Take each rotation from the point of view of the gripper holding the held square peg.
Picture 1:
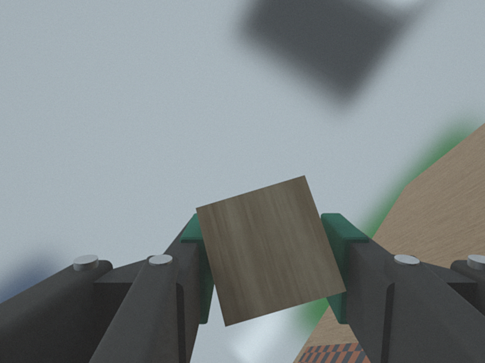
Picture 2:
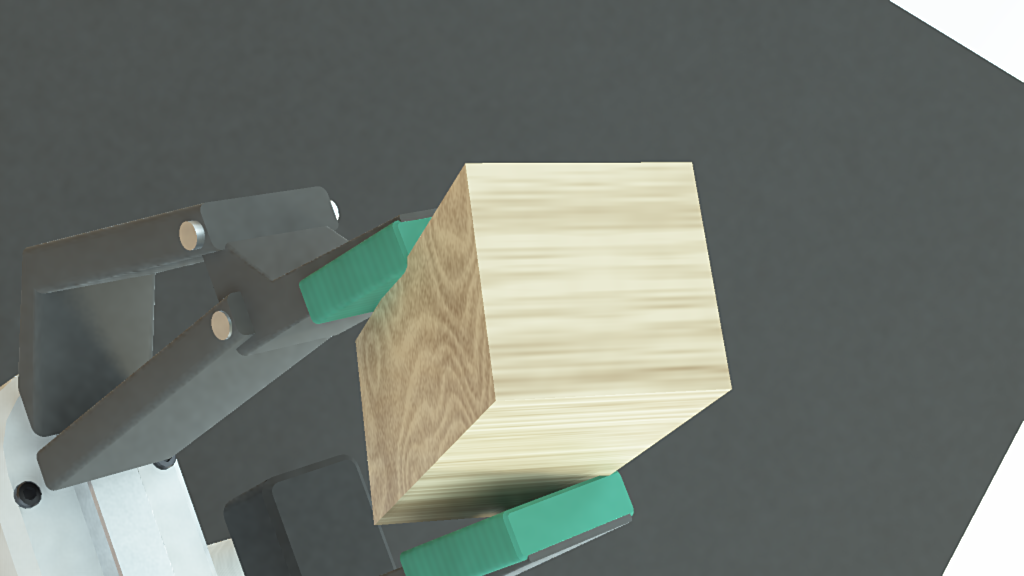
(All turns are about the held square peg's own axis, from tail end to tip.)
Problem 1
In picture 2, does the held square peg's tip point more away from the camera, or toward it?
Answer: Toward
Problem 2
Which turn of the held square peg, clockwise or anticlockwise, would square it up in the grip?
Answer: Clockwise
